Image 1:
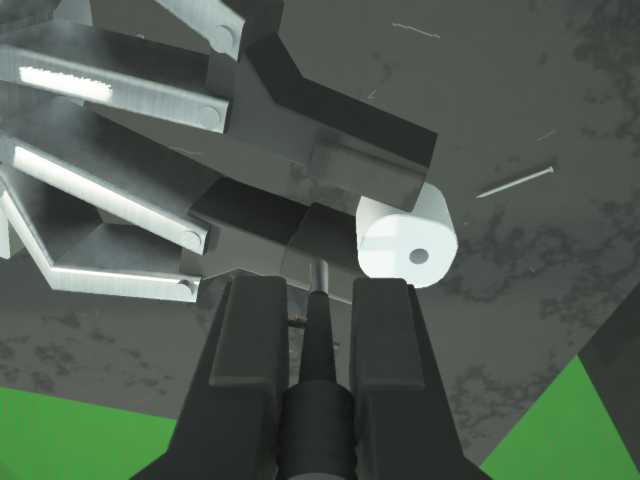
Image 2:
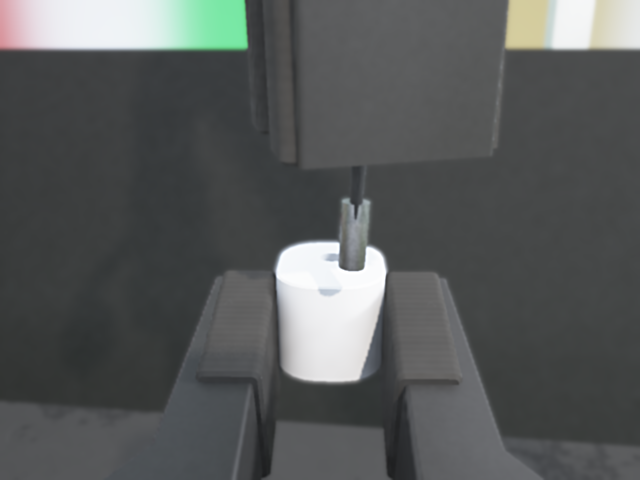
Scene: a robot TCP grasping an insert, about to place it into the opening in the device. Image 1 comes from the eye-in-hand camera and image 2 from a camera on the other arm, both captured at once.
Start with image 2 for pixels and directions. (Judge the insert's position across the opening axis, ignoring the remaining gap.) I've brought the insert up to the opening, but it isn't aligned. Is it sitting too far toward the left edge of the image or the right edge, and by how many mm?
The right edge, 2.9 mm
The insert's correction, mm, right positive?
-2.9 mm
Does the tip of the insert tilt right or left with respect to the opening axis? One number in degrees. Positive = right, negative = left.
-3
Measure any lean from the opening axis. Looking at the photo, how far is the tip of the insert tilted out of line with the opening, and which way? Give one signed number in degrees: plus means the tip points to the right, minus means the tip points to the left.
-3°
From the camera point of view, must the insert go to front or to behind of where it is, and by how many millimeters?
To behind, 20.1 mm
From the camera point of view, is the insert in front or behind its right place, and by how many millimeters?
In front, 20.1 mm
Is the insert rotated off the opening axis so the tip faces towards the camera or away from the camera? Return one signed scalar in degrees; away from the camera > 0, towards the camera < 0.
-1
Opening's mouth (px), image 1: (418, 256)
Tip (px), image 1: (319, 266)
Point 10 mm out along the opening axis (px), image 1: (425, 287)
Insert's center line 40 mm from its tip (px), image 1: (317, 455)
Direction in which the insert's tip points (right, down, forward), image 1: [0.00, -0.62, 0.79]
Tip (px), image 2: (351, 267)
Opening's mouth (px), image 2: (331, 257)
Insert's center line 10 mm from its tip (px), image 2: (356, 191)
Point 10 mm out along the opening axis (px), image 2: (331, 198)
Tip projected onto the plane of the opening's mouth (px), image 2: (350, 312)
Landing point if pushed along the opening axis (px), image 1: (319, 246)
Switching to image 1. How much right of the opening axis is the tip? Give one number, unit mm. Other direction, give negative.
-19.7
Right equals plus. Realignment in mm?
19.7 mm
